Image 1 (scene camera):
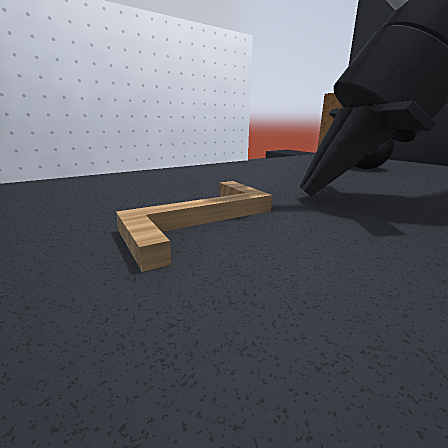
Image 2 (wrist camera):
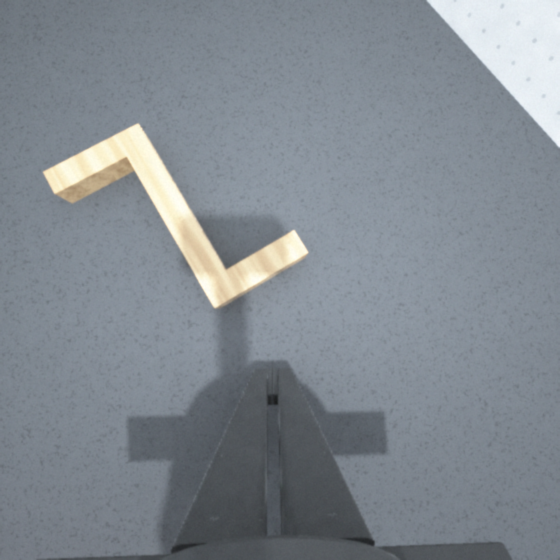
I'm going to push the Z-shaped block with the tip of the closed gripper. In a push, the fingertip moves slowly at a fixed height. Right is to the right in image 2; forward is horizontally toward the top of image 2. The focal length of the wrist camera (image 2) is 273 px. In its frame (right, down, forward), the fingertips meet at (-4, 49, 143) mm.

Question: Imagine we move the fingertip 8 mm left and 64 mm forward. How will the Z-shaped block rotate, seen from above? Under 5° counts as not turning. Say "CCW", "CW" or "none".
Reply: CCW

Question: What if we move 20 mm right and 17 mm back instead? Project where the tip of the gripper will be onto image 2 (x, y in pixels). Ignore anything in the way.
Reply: (312, 407)
